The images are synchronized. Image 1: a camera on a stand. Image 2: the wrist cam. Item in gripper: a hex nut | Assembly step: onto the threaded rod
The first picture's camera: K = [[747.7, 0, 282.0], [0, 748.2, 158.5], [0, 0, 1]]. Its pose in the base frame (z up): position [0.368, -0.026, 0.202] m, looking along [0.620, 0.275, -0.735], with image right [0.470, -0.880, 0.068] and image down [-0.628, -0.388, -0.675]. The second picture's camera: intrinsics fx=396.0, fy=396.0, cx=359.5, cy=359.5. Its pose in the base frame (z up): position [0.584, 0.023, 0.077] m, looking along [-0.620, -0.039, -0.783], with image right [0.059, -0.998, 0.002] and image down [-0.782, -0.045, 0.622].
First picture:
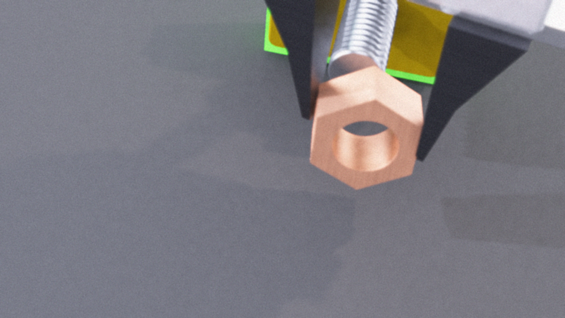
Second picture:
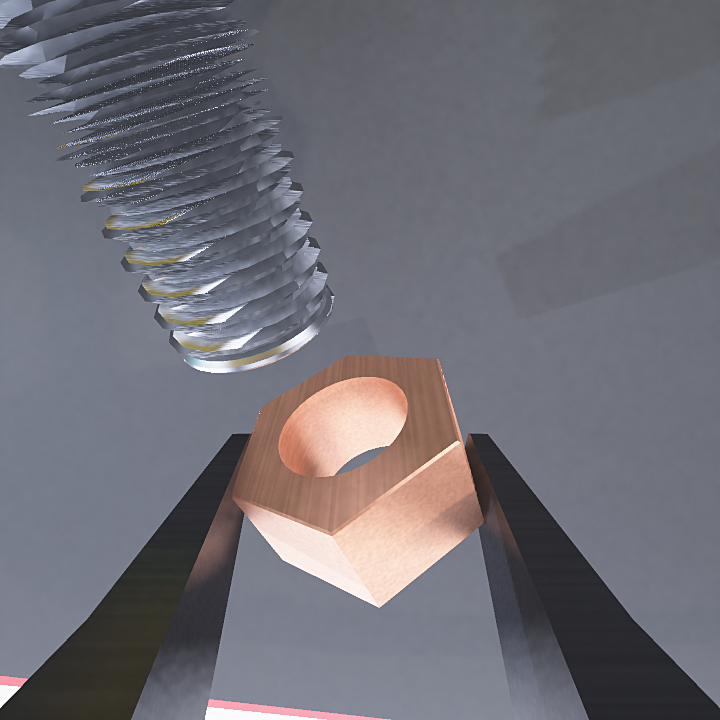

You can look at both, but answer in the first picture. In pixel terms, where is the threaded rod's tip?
(355, 74)
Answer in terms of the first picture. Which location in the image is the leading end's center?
(365, 112)
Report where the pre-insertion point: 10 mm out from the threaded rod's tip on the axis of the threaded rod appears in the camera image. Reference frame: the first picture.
(350, 93)
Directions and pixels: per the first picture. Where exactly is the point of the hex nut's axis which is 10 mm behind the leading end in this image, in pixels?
(365, 132)
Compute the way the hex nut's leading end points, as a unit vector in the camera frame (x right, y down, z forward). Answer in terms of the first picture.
[0.08, -0.67, 0.74]
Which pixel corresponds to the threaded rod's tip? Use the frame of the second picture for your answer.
(259, 324)
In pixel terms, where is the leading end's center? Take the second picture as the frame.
(341, 420)
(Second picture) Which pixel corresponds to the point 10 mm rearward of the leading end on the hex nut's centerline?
(363, 464)
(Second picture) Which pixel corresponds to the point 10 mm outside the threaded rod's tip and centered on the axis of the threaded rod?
(284, 383)
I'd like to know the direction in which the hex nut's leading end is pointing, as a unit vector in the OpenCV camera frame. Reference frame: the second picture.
[-0.34, -0.79, -0.51]
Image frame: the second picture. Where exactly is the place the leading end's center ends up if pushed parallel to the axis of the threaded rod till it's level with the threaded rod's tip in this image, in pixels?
(305, 318)
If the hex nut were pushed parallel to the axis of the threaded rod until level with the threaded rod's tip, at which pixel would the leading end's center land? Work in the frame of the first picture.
(373, 76)
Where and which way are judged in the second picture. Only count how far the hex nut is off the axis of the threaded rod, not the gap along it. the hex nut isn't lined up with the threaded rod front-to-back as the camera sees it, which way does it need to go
back, away from the camera
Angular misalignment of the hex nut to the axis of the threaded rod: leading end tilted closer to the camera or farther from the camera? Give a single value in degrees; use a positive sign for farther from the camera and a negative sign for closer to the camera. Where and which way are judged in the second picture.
7.6
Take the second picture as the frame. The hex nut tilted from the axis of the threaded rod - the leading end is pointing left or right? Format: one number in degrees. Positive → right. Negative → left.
-5.7
